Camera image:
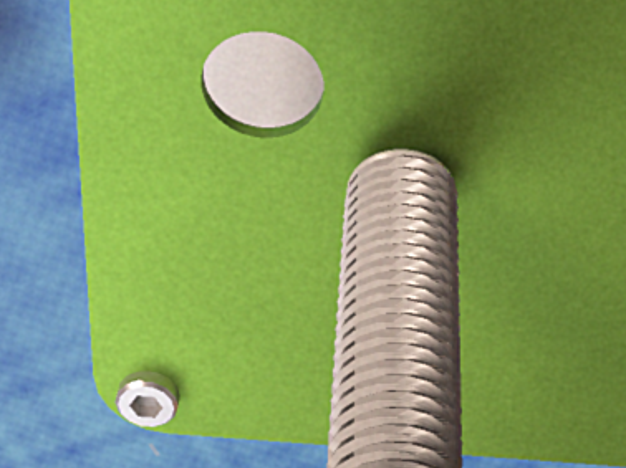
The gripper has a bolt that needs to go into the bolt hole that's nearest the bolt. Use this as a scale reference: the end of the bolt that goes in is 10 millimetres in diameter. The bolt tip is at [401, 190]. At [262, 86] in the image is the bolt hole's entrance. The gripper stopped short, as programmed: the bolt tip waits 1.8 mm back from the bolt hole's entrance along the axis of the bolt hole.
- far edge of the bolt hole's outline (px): [259, 137]
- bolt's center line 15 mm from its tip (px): [398, 309]
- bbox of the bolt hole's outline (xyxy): [201, 32, 323, 137]
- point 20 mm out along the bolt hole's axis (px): [238, 227]
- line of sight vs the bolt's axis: 40°
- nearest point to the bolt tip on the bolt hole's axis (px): [260, 97]
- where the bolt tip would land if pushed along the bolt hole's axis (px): [401, 178]

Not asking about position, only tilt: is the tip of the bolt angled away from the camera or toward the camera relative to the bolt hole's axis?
toward

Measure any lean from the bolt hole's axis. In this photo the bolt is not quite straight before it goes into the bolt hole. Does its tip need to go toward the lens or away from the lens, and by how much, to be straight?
Away from the lens, 4°

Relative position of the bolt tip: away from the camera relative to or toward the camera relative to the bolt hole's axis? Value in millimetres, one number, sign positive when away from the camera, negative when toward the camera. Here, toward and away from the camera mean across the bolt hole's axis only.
8.1

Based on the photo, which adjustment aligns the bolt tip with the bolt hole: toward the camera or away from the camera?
toward

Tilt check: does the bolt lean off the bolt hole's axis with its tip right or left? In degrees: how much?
0°
